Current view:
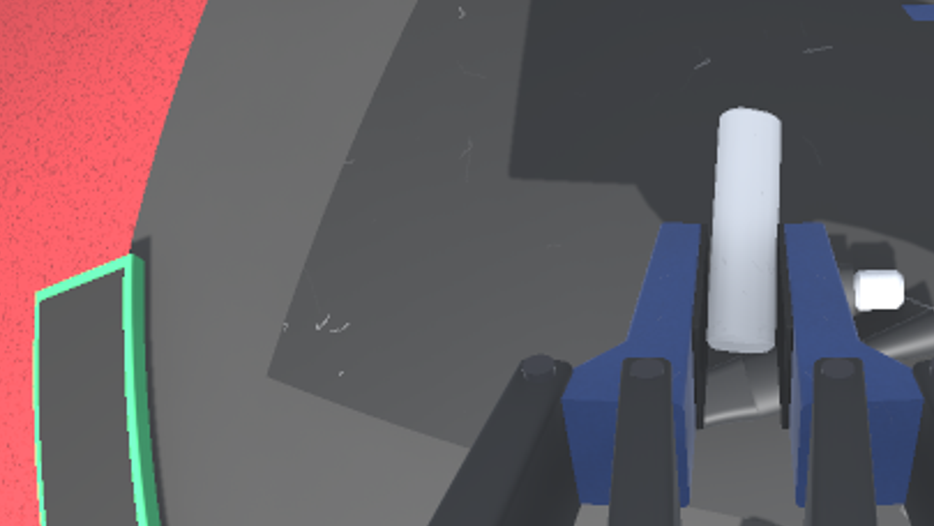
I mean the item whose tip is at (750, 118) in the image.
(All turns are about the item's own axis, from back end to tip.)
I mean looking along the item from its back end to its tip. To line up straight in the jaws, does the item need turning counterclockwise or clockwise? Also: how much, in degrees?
17° counterclockwise
